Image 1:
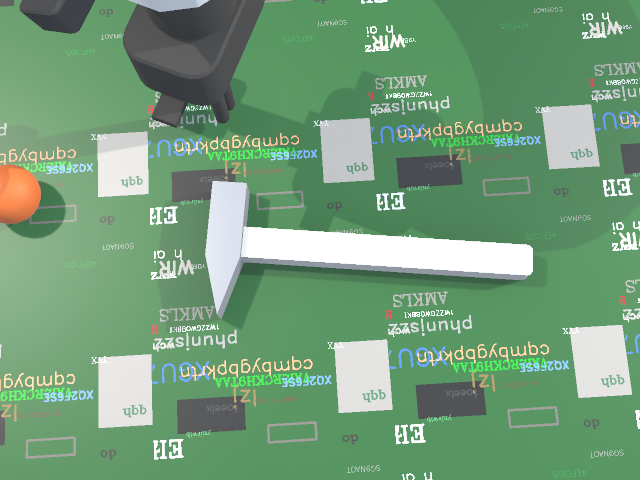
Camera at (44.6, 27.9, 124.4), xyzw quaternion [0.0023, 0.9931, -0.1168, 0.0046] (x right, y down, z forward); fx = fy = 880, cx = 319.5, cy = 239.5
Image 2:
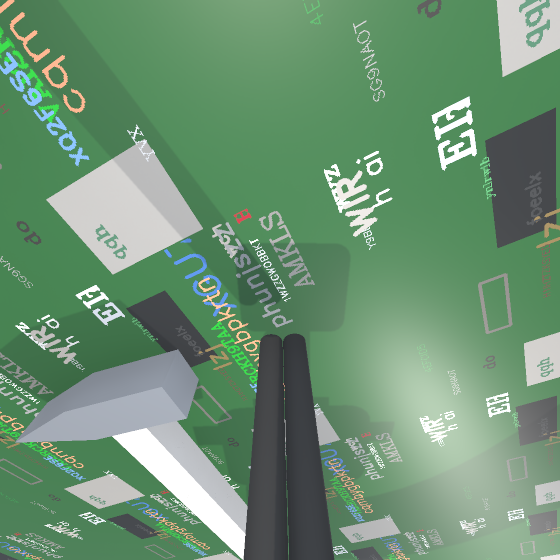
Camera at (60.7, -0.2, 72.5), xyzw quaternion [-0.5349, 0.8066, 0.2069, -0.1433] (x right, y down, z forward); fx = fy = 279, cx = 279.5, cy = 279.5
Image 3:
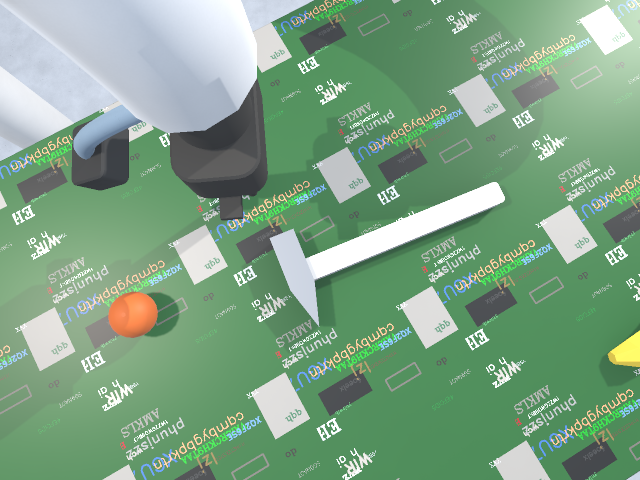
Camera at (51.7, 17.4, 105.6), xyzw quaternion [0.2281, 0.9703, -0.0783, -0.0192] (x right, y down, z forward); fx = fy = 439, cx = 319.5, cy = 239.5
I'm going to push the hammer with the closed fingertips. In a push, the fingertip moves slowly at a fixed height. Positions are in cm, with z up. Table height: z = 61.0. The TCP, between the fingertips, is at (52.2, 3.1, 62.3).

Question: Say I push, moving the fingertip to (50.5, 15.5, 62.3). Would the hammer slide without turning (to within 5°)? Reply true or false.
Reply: false
